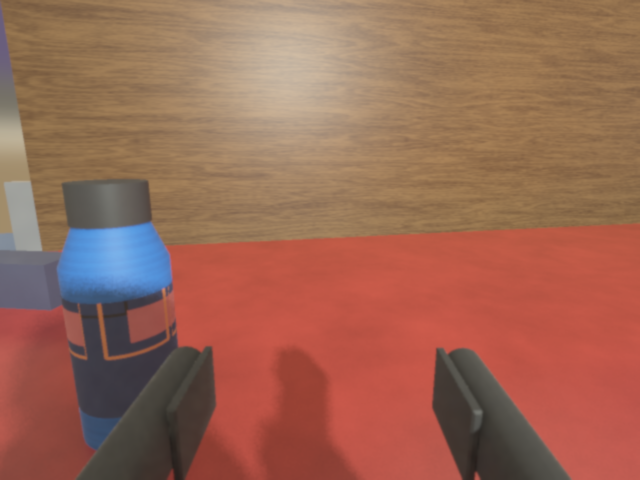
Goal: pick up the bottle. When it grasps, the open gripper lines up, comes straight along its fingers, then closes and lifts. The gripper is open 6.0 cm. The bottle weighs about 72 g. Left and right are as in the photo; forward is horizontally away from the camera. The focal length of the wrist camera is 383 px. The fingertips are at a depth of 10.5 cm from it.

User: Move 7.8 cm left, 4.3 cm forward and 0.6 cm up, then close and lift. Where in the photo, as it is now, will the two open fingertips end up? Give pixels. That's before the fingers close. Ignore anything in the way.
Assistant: (38, 297) and (195, 298)

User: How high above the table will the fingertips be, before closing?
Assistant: 5.7 cm

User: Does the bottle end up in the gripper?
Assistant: Yes.
